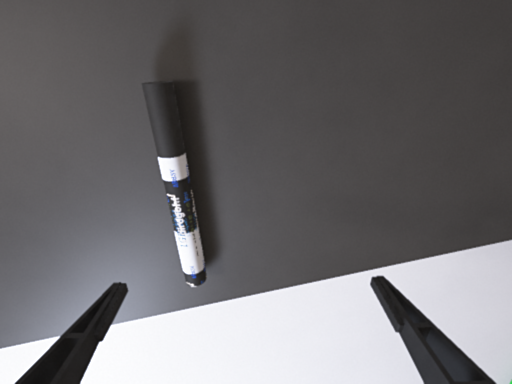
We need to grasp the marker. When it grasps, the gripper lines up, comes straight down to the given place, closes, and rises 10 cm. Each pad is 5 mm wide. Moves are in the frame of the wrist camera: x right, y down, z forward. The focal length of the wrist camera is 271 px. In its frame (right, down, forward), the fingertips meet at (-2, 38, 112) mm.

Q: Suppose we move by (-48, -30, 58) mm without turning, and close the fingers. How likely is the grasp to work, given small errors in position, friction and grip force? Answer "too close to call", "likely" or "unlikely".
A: unlikely

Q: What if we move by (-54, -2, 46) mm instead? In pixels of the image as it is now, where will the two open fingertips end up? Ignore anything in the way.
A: (72, 255) and (245, 251)
